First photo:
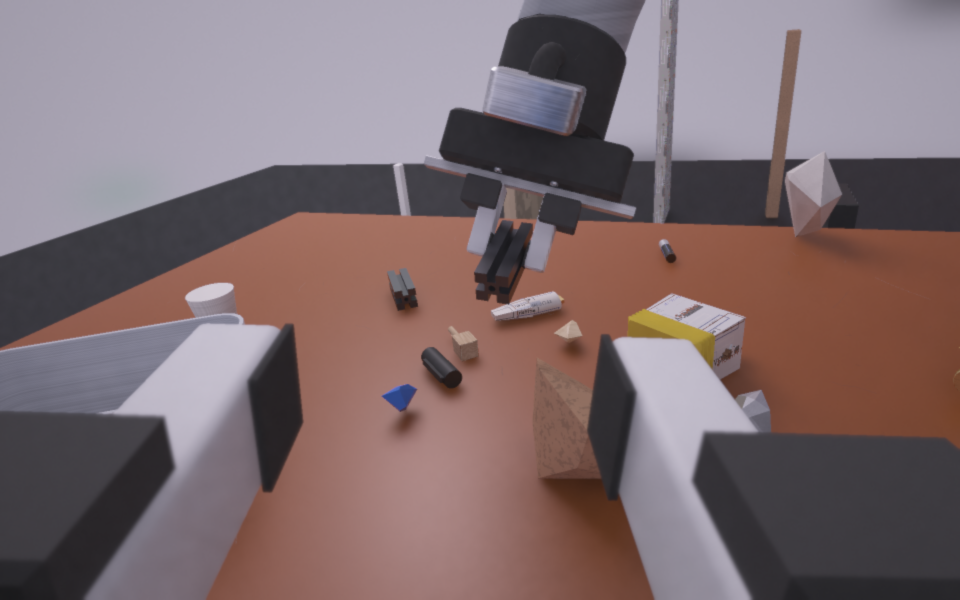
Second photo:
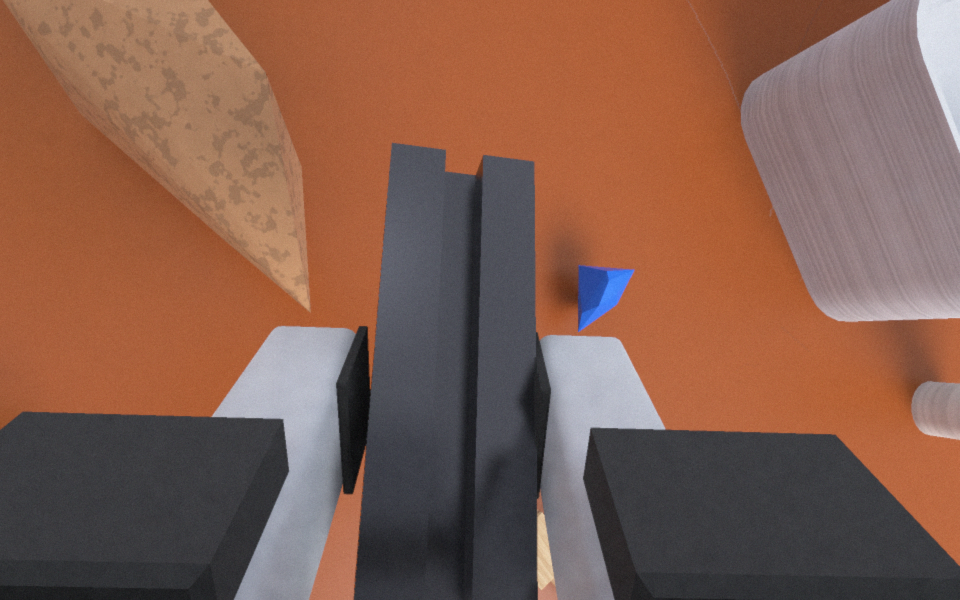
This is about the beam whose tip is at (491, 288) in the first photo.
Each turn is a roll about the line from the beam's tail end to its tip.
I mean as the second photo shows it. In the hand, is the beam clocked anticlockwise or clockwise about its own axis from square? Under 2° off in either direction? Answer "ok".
Clockwise
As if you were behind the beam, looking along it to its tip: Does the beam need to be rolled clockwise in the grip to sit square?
No
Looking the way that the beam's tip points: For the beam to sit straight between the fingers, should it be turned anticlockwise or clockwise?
Anticlockwise
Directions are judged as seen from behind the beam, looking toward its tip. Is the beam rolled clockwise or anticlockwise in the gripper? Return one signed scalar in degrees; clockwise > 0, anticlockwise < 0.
9
